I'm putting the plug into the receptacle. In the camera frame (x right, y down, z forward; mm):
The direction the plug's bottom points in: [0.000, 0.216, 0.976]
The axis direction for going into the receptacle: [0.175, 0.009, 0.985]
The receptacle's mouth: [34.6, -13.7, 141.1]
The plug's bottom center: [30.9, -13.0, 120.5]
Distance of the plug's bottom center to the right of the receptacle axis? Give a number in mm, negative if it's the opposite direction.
0
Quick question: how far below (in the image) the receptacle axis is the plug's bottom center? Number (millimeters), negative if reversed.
1
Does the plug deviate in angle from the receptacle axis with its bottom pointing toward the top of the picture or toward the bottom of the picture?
down
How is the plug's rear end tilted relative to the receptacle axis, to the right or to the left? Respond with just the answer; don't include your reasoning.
right
